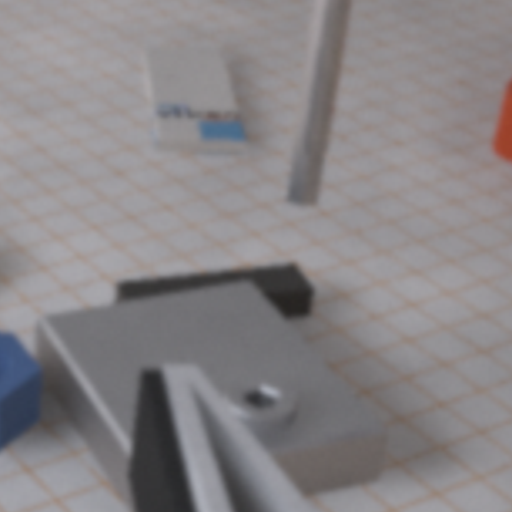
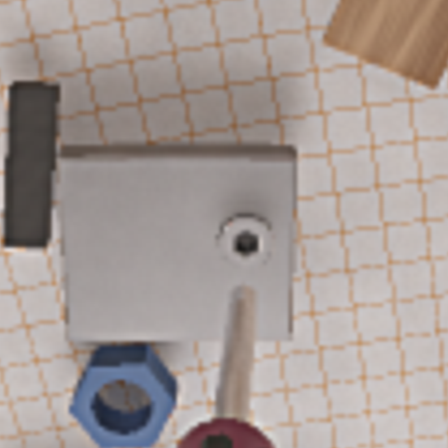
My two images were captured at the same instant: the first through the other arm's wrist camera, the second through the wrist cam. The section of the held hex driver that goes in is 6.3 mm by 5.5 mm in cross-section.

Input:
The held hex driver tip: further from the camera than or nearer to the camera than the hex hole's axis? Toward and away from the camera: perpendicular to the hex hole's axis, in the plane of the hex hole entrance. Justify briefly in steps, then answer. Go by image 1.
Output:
Image 1: tip at [301, 200], hex hole at [260, 397]
Image 2: tip at [243, 296], hex hole at [246, 243]
Let g be the gap along the axis, d the offset away from image 1's camera, and s the offset to the right in image 1
s ≈ 1.9 mm
In image 1 it looks 35.9 mm out along the axis: 0.83 g + 0.56 d = 35.9
In image 2 it looks -0.9 mm across the axis (right is positive): -0.83 d + 0.56 s = -0.9
Solving: g = 41.7 mm, d = 2.4 mm
Final answer: further
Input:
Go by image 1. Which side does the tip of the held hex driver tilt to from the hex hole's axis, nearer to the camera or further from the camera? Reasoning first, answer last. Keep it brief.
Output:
If it were straight, the held hex driver would be seen about 63° from end-on
It's seen about 66° from end-on
Its back end leans 66 - 63 = 3° further from the camera, so its tip points nearer to the camera
Final answer: nearer
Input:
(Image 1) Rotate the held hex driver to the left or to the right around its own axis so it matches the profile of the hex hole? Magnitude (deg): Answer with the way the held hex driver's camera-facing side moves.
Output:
Unclear from this view: somewhere between 20° left and 21° right. A closer look or another angle would help.
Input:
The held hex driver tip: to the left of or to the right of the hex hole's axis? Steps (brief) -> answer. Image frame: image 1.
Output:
Tip at [301, 200], hex hole at [260, 397]
Gap along the axis ≈ 41.8 mm
Pushed straight in, it lands at [271, 391]
Its miss has a component of 10.1 px to the right
Scale that way ≈ 5.25 px/mm
Offset = 10.1 / 5.25 = 1.9 mm
Final answer: right
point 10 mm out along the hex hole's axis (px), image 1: [267, 354]
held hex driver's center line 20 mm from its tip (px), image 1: [317, 94]
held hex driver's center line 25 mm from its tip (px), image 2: [239, 341]
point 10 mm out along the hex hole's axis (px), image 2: [246, 257]
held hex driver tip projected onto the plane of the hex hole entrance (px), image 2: [242, 233]
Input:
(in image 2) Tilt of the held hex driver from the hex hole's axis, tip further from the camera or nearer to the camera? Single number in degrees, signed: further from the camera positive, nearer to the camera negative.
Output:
1
